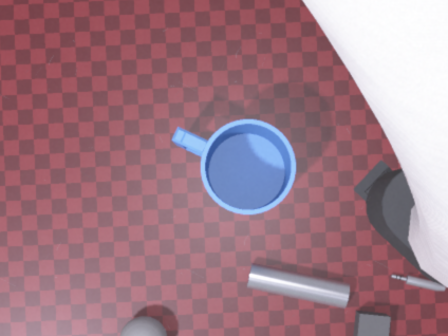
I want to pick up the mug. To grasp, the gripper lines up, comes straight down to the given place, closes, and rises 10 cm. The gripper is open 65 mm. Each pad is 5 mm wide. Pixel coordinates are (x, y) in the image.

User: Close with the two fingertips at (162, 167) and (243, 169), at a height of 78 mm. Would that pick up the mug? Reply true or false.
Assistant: true
